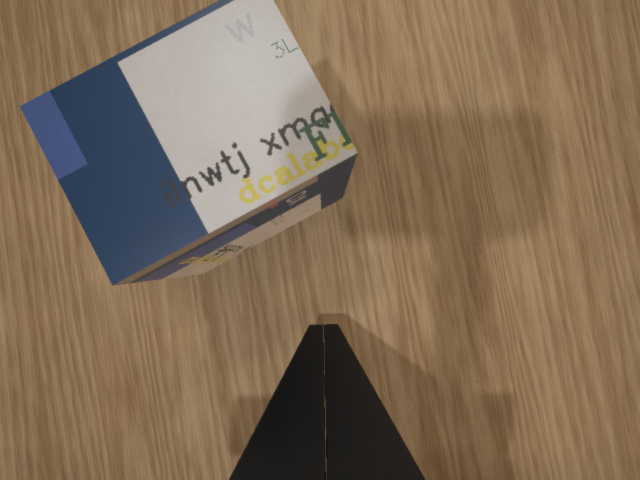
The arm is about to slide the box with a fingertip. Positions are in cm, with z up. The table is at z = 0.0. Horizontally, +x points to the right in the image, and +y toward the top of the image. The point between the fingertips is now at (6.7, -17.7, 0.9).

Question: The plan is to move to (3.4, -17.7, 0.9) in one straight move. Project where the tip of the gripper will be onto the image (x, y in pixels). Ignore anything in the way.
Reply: (230, 336)

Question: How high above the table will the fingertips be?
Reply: 0.9 cm

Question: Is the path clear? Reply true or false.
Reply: true

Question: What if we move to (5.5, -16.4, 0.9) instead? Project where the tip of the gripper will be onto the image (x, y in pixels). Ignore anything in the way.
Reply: (290, 299)
